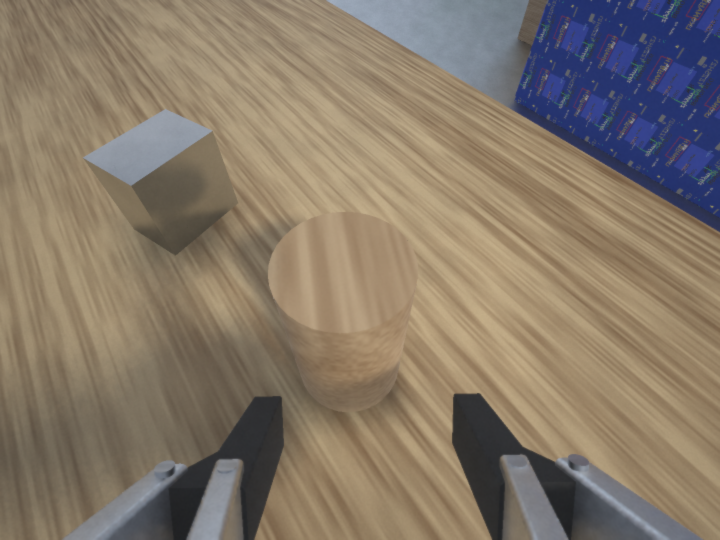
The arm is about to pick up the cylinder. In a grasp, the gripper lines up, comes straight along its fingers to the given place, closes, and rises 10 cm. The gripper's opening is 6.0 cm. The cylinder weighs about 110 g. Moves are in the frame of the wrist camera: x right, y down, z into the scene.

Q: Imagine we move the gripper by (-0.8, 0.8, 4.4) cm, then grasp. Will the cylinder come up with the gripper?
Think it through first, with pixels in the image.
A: Open fingertips: (284, 401) and (412, 400)
Their height above the table: 1.2 cm
Way in: clear.
The fingers overlap it by 1.2 cm from their tips.
They meet a corner or a slope.
That's too steep for friction to hold.
Answer: No.

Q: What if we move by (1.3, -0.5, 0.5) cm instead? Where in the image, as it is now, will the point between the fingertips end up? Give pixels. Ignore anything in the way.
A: (403, 401)

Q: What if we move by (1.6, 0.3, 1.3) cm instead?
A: (408, 415)

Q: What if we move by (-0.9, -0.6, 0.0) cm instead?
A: (341, 404)

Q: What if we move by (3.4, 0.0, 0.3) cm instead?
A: (461, 417)

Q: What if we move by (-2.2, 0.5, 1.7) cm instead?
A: (312, 416)

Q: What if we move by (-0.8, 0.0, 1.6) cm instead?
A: (346, 404)

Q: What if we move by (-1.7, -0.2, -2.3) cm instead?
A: (311, 444)
